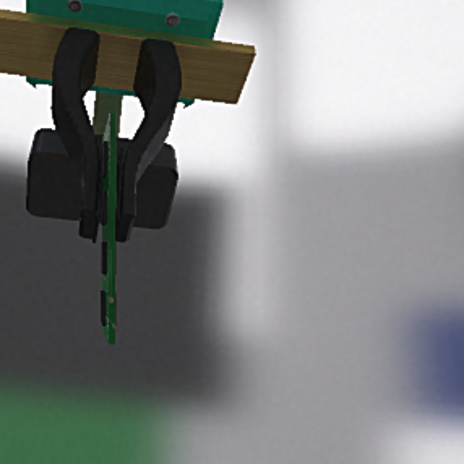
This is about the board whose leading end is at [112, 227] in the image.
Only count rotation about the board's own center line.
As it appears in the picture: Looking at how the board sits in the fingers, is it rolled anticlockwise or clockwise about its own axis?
anticlockwise

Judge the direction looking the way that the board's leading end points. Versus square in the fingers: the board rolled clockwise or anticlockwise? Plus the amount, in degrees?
clockwise, 6°

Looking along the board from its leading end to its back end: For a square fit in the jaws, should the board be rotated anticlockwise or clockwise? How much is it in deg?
clockwise, 6°

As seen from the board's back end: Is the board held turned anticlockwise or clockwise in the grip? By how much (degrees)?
clockwise, 6°
